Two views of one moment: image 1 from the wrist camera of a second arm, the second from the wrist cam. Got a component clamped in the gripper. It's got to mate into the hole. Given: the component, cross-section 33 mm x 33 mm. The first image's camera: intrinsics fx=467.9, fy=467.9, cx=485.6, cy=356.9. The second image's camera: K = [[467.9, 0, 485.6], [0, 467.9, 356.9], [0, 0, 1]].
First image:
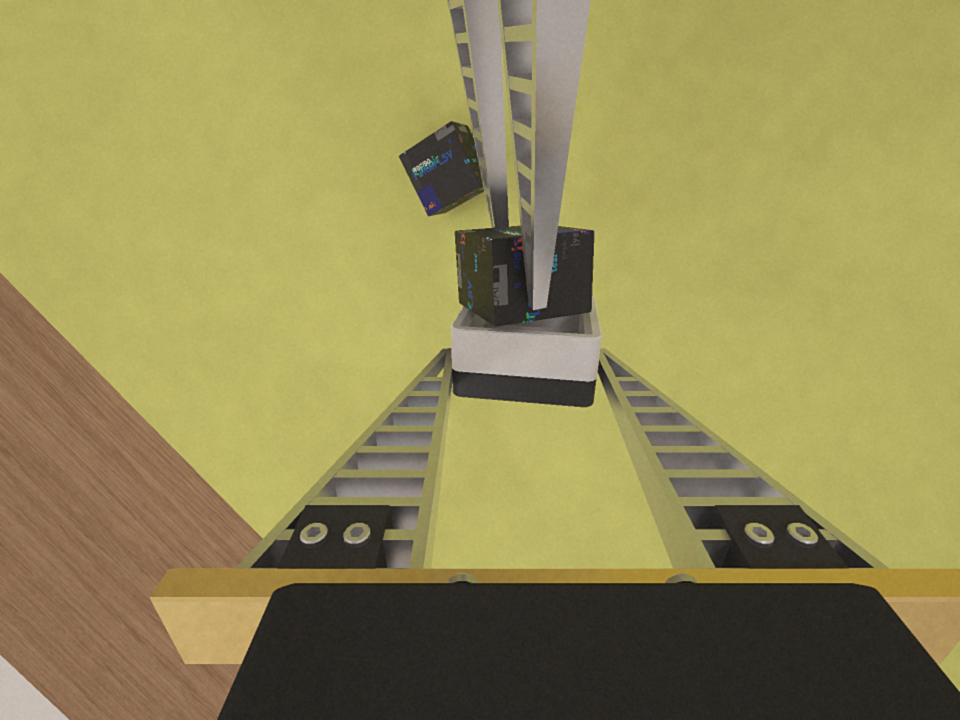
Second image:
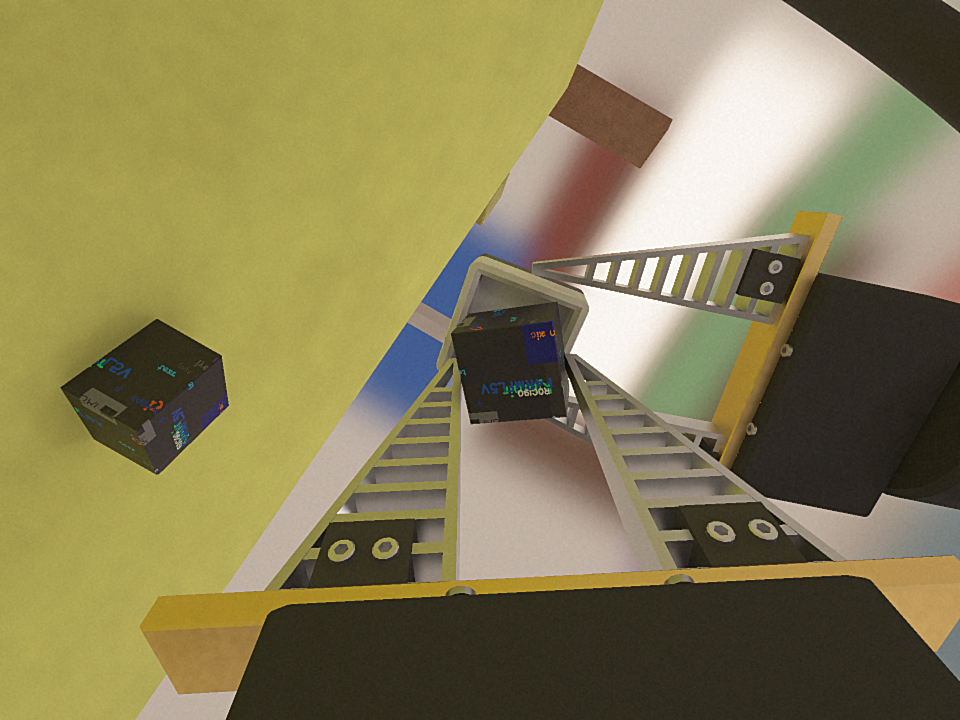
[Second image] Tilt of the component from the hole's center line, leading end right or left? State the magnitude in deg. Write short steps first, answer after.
Leading end at [519, 350]
20 mm back along its center line: [511, 370]
If it were straight, that would be at [516, 368]
The difference has a component of 4.7 px left
At about 3.01 px/mm, that's 4.7 / 3.01 = 1.6 mm
Its rear end leans asin(1.6 / 20) = 5° that way, so its leading end points right
Answer: right, 5 deg

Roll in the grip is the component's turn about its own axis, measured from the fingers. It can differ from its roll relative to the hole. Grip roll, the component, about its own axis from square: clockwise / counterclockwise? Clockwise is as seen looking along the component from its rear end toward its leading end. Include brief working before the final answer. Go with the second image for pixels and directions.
Across its leading end, its midline runs from [477, 355] to [563, 345]
Square in the fingers, that would run from [476, 348] to [564, 352]
So it's rolled about 9° counterclockwise
Answer: counterclockwise

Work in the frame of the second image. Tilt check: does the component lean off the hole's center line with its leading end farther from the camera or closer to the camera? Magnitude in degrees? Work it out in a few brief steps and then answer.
If it were straight, the component would be seen about 18° from end-on
It's seen about 21° from end-on
Its rear end leans 21 - 18 = 3° farther from the camera, so its leading end points closer to the camera
Answer: closer, 3 deg

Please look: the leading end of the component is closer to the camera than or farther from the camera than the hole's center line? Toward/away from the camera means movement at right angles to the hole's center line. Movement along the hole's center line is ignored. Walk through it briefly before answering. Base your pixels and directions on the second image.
The second image: leading end at [519, 350], hole at [509, 338]
The first image: leading end at [521, 307], hole at [529, 309]
Let g be the gap along the axis, d the offset away from the second image's camera, and s the offset to the right in the second image
s ≈ 4.4 mm
In the second image it looks 3.4 mm out along the axis: 0.29 g + 0.96 d - 0.04 s = 3.4
In the first image it looks 0.3 mm out along the axis: 0.95 g - 0.04 d - 0.32 s = 0.3
Solving: g = 1.9 mm, d = 3.1 mm
Answer: farther

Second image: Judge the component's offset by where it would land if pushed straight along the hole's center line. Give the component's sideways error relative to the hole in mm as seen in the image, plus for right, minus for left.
+4.4 mm

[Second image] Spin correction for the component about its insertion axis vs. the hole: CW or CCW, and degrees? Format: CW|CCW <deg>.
CW 30

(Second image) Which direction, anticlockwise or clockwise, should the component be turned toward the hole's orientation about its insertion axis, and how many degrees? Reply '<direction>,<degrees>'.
clockwise,30
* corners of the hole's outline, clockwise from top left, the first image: [484, 291], [581, 296], [585, 331], [466, 324]
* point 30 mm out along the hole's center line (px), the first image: [533, 219]
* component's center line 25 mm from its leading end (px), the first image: [520, 230]
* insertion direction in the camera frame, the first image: [-0.01, 0.91, 0.42]
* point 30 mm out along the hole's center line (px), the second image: [503, 365]
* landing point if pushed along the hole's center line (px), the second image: [519, 348]
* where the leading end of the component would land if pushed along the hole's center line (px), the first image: [521, 313]

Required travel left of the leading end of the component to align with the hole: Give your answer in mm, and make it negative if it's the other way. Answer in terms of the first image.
-2.7

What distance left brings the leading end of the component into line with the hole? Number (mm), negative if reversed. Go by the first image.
-2.7
